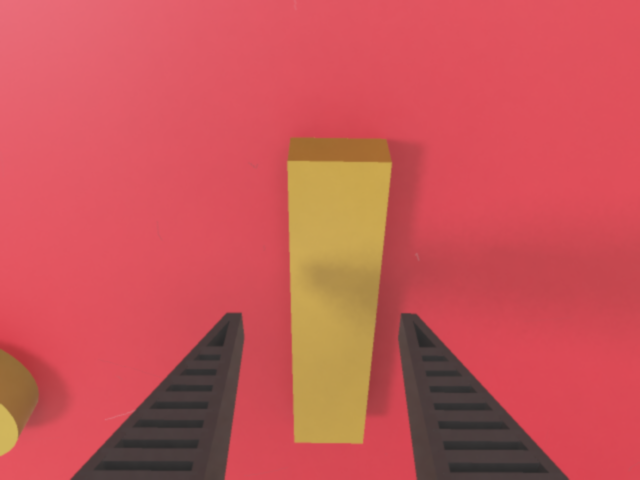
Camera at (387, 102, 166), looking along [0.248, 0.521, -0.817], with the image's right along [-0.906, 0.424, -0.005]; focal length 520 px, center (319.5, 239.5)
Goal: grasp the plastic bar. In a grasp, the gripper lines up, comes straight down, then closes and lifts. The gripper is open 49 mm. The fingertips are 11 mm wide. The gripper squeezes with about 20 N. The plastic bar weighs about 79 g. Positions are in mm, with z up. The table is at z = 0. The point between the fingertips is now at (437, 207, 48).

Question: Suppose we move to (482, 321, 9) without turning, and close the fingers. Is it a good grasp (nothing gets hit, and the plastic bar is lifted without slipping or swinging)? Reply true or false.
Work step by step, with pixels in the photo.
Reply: Open fingertips: (288, 444) and (384, 444)
Their height above the table: 9 mm
Way in: clear.
Between the pads: nothing. They close 8 mm to the side of it.
Answer: false

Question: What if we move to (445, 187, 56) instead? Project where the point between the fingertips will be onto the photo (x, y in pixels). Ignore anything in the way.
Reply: (266, 307)

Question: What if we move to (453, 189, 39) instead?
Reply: (251, 282)

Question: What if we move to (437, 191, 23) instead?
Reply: (301, 241)

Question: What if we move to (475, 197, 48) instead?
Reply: (201, 341)

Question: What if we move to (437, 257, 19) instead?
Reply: (373, 355)

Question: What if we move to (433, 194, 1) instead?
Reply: (315, 211)

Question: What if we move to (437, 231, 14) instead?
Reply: (347, 303)
